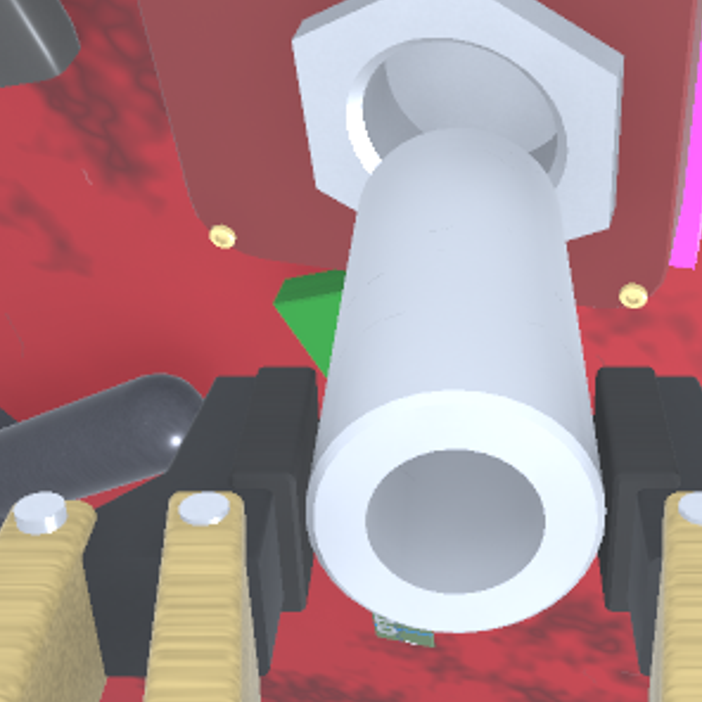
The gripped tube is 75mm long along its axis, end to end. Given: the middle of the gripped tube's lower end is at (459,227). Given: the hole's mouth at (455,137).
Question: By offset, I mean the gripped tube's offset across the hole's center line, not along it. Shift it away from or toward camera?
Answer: Toward
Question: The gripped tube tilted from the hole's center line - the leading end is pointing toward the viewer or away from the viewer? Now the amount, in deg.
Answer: 21.9° away
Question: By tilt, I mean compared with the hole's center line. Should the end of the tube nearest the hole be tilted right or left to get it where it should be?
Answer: right
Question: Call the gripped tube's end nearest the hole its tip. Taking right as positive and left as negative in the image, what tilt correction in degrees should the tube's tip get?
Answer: 7.5°
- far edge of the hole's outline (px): (429,206)
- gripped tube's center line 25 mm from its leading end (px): (458,302)
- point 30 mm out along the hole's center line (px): (403,266)
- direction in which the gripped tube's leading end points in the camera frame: [0.00, -0.54, 0.84]
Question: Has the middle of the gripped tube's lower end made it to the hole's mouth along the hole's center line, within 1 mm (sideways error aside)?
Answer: no
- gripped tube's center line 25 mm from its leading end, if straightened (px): (414,344)
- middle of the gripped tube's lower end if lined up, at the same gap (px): (430,199)
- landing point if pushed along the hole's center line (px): (482,164)
